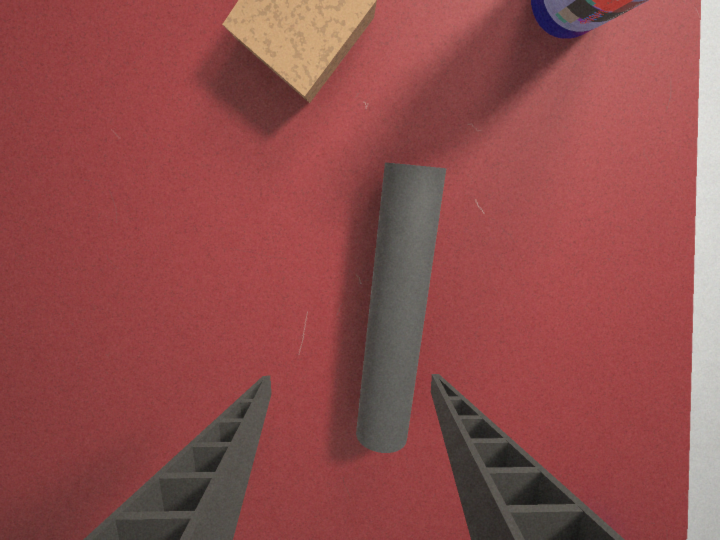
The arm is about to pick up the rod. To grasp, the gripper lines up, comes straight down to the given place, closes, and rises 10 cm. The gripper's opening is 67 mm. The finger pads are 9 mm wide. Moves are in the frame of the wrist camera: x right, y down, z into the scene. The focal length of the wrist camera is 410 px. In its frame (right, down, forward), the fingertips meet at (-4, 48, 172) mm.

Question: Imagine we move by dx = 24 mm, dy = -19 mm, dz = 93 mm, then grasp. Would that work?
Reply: Yes.

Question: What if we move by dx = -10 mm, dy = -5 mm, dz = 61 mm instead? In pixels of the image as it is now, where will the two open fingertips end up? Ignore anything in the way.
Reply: (277, 345) and (395, 344)

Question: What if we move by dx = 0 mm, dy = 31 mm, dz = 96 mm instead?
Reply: (303, 390) and (405, 389)
